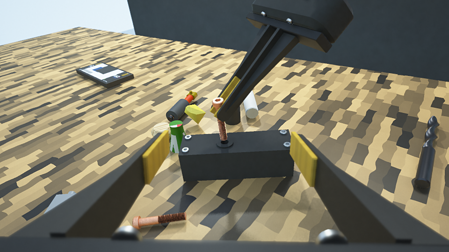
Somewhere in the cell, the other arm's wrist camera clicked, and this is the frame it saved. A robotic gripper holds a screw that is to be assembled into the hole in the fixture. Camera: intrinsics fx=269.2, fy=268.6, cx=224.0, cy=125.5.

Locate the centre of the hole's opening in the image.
x=224, y=141
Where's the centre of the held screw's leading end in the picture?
x=223, y=138
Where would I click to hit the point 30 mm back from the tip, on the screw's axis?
x=219, y=108
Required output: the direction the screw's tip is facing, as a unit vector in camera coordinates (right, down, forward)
[0.12, 0.82, 0.57]
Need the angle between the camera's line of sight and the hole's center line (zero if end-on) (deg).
54°
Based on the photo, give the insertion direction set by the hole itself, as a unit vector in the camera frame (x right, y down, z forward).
[0.07, 0.84, 0.54]
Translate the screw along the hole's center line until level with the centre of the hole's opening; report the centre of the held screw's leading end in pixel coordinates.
x=224, y=140
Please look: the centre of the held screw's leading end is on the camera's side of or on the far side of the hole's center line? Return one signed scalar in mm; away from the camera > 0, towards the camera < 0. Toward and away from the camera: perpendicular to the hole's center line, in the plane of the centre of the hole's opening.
+2
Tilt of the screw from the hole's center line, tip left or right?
Right
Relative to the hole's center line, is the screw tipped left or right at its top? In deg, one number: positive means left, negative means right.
+3
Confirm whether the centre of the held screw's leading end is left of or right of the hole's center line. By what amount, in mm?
0 mm
